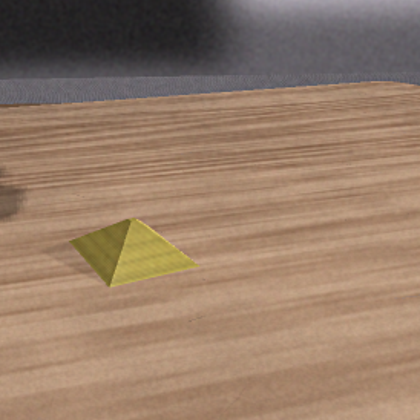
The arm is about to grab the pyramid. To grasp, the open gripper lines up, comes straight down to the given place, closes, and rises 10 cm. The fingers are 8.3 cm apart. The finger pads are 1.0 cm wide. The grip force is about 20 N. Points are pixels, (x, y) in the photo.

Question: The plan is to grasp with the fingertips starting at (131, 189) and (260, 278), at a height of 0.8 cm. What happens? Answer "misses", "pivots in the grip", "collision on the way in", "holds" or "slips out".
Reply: misses
